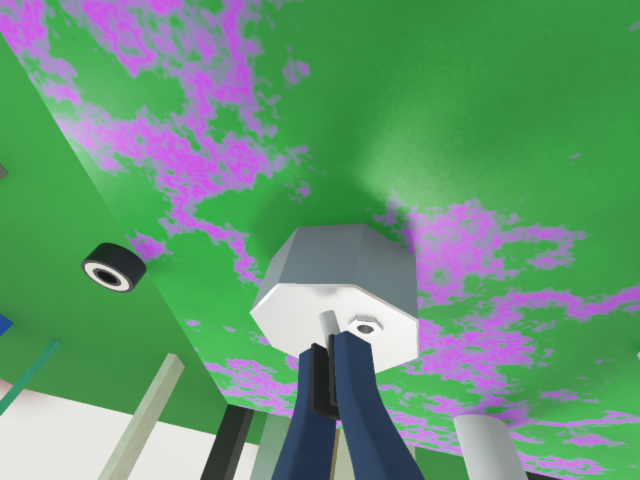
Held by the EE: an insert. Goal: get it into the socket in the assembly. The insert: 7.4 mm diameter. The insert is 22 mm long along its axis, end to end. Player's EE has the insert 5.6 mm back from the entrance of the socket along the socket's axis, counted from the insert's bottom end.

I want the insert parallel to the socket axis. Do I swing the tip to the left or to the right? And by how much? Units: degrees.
25° right
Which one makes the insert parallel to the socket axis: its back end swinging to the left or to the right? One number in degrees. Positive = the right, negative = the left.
-25
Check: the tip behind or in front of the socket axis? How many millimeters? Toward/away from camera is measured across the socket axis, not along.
17.3 mm in front
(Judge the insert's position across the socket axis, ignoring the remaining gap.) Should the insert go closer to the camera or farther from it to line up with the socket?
Farther
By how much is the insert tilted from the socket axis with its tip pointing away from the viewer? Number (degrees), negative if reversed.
-15
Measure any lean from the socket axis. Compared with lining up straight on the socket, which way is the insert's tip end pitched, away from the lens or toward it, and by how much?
Toward the lens, 15°
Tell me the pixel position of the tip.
(326, 313)
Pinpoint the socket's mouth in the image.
(365, 329)
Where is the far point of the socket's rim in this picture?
(364, 333)
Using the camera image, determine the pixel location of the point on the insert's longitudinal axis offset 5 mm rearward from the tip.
(329, 324)
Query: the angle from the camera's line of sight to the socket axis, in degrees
60
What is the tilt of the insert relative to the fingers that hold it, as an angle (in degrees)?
21
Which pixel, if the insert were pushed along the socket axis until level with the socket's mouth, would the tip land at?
(328, 302)
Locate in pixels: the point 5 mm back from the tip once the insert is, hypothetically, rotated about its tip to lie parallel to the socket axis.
(324, 323)
